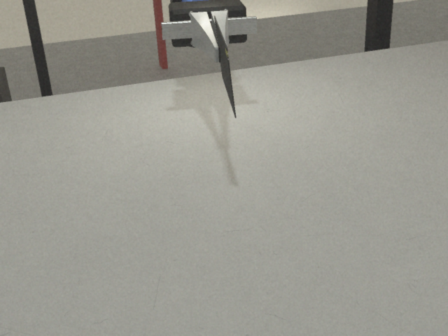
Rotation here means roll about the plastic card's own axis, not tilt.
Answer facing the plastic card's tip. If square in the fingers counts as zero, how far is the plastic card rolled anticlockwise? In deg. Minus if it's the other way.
5
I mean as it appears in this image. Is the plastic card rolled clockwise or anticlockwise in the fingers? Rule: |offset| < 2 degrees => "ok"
Anticlockwise
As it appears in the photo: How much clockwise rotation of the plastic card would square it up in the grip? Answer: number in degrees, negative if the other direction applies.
5
